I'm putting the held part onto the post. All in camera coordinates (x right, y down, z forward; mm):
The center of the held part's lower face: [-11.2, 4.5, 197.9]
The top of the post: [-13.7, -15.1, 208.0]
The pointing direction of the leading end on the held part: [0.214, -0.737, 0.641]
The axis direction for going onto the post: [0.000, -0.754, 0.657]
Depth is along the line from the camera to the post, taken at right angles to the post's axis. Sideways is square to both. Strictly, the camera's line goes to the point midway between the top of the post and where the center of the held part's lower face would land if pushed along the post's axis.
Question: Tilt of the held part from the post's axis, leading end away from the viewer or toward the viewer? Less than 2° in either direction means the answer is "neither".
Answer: neither
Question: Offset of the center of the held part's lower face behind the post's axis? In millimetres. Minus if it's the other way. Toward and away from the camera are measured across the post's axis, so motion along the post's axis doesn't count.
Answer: 5.0
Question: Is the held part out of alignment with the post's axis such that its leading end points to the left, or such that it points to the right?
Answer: right
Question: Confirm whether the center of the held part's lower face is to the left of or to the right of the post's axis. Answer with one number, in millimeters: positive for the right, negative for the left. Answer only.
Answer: 2.9
